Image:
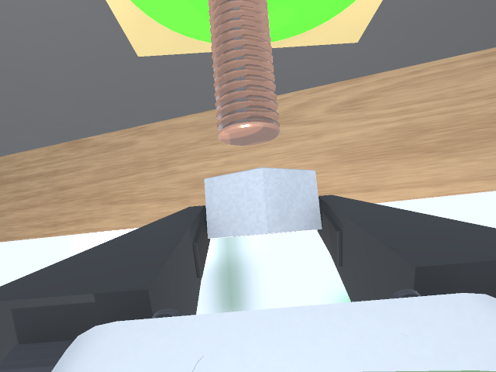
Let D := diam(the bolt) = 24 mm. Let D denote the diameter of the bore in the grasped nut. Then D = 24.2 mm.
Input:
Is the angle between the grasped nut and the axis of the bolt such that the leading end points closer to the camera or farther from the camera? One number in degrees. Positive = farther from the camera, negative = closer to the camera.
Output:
0
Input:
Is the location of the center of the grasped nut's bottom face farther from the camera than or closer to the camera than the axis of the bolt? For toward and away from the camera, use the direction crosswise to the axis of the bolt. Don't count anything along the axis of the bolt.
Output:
Farther
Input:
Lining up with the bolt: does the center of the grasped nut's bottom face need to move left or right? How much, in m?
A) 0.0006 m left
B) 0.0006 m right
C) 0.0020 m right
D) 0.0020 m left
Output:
D
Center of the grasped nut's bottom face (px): (258, 179)
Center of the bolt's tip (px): (249, 136)
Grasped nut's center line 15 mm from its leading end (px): (261, 219)
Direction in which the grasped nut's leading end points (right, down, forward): [-0.08, -0.98, 0.16]
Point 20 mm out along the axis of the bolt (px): (253, 190)
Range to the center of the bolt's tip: 11.8 cm
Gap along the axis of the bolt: 0.0155 m
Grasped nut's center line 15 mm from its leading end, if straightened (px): (261, 219)
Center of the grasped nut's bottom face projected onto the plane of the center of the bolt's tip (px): (254, 140)
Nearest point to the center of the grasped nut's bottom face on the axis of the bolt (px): (252, 177)
